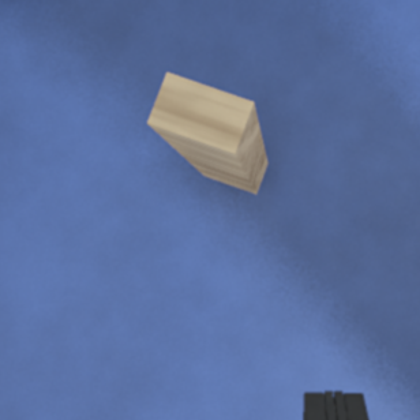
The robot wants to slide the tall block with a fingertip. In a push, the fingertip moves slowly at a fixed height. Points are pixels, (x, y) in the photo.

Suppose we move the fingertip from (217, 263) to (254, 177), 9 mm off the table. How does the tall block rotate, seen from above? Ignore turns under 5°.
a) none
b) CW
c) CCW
c
